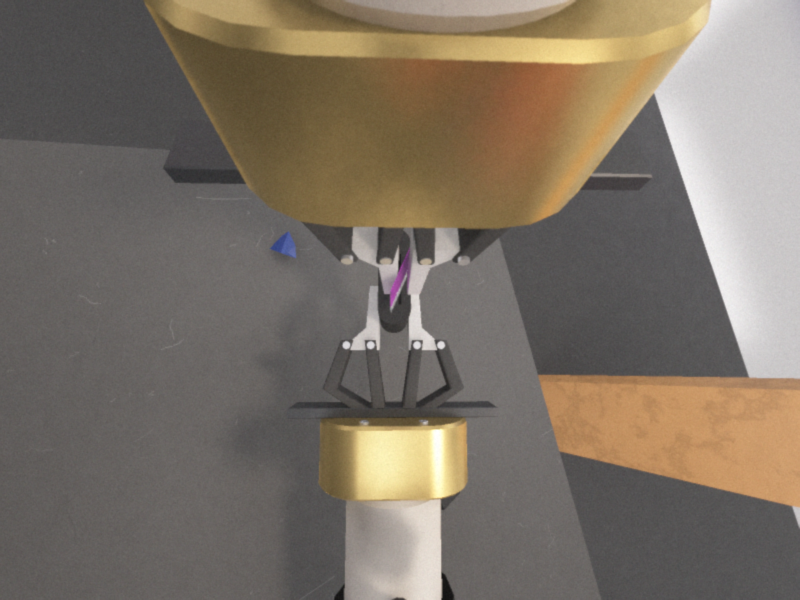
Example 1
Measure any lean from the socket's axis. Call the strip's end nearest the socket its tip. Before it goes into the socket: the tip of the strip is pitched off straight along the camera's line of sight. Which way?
Toward the lens

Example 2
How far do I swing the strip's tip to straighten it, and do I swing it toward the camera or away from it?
4°, away from the camera

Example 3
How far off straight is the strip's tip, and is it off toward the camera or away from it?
4°, toward the camera

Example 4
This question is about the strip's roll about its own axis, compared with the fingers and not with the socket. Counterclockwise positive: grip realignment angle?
+23°

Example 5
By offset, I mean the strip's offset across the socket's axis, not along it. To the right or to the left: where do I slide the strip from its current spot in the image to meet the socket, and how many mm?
To the left, 1.2 mm

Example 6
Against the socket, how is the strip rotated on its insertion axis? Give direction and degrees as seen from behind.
Clockwise 23°

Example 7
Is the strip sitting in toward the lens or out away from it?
in
